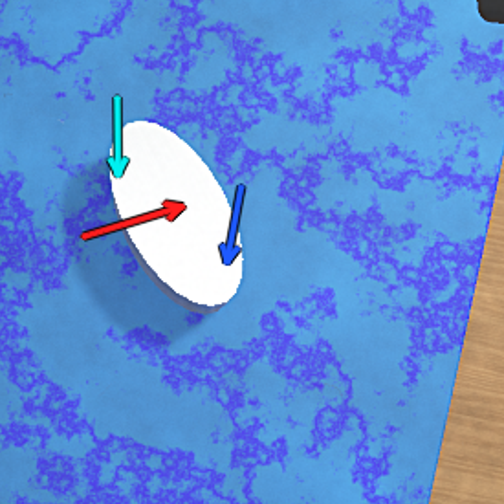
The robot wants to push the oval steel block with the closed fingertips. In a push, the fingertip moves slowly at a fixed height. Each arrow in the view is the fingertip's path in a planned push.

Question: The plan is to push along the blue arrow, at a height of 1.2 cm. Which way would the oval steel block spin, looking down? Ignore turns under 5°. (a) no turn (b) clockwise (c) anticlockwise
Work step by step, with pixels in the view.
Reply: The push goes from (241, 186) to (227, 261).
In the view, it goes mostly down.
The center of mass is at (174, 221).
The push's line passes right of the center of mass.
Pushing down, right of the center of mass, turns it clockwise.
Answer: b
